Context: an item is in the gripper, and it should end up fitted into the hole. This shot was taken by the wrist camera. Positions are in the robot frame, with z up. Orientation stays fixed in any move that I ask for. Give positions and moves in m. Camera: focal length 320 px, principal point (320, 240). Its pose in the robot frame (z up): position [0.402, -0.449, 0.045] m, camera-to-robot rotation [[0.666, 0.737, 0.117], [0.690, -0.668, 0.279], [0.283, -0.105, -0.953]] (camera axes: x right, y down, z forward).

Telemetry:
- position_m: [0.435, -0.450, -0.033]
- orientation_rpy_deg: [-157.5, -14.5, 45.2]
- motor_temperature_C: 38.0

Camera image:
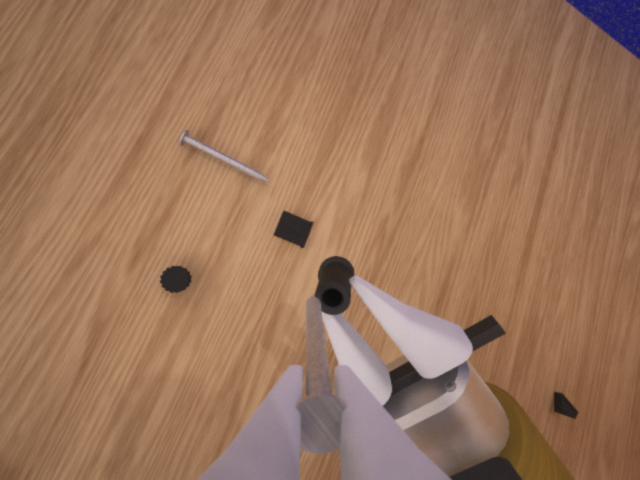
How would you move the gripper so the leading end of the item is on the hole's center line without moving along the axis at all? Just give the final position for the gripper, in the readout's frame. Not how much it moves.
[0.442, -0.446, -0.031]
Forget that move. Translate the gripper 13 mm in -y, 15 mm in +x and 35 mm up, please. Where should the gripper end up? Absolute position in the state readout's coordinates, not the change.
[0.450, -0.463, 0.002]
